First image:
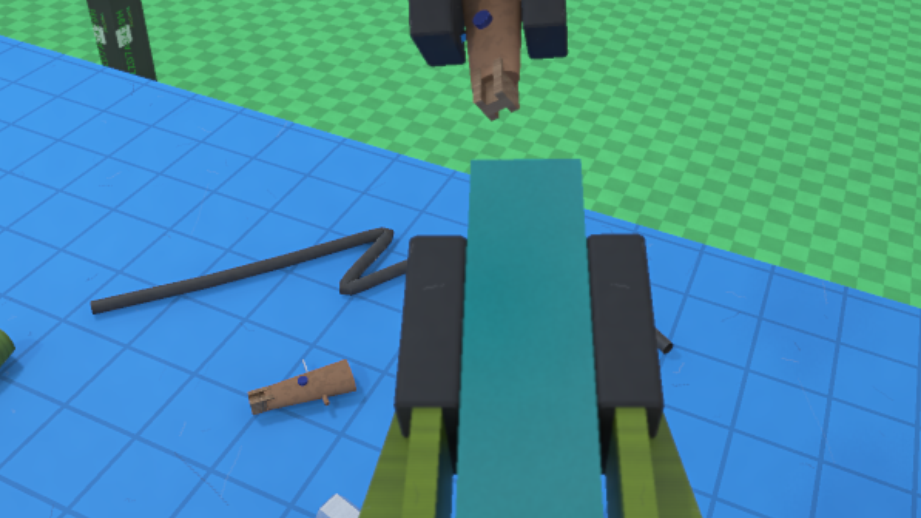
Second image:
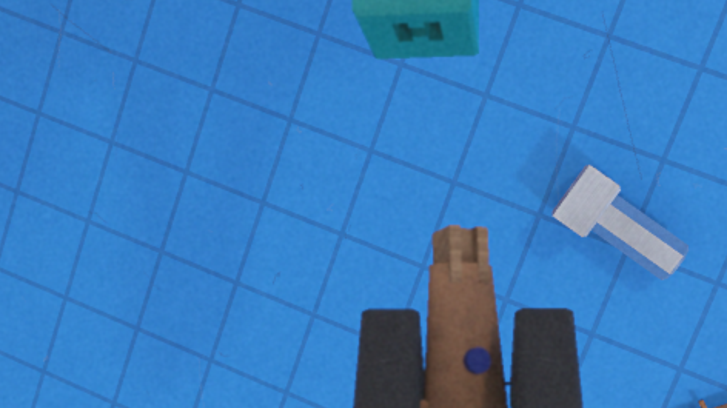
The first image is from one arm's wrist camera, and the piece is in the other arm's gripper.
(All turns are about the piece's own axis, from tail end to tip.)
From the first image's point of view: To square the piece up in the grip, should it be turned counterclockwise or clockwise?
clockwise
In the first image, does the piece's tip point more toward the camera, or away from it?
toward
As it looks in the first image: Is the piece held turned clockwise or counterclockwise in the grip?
counterclockwise
